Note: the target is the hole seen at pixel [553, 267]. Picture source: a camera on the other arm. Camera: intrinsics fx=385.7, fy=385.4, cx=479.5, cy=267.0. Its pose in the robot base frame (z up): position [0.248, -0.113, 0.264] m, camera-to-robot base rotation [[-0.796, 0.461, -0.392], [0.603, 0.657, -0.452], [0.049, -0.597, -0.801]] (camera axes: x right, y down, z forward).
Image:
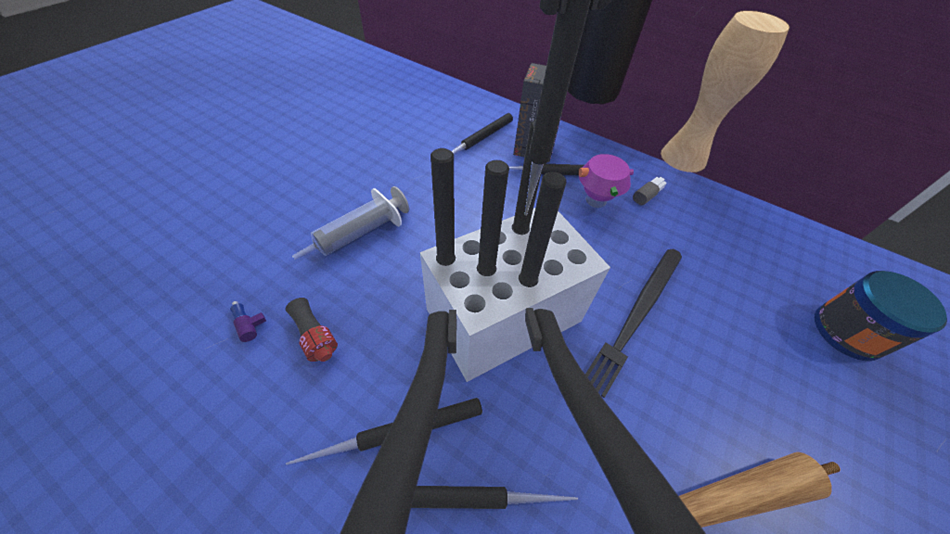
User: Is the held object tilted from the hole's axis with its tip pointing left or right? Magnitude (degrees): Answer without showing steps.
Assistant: left, 1°

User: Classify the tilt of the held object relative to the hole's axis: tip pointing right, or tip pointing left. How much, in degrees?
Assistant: left, 1°

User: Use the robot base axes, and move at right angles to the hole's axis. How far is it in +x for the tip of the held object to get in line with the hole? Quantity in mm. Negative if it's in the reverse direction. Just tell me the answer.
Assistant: -4.3

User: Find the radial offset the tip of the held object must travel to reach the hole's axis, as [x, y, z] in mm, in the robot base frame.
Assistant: [-4.3, 27.5, 0.0]

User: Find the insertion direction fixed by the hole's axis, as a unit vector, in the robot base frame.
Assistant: [0.00, 0.00, -1.00]

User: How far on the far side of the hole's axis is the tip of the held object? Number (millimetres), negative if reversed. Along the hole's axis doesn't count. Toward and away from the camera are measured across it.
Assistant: 12.9

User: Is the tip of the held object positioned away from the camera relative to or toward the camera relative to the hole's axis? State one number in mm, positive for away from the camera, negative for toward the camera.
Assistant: 12.9

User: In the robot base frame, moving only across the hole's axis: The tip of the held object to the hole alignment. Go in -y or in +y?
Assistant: +y

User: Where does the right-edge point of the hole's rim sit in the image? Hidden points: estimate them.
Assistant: (563, 270)

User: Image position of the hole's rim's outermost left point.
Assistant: (543, 264)

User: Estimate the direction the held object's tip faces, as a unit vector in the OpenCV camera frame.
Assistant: [-0.07, 0.59, 0.81]

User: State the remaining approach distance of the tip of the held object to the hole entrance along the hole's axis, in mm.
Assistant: 26.2 mm

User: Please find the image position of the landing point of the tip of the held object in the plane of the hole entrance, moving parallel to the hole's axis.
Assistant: (519, 242)

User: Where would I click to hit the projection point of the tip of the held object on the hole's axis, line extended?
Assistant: (562, 240)
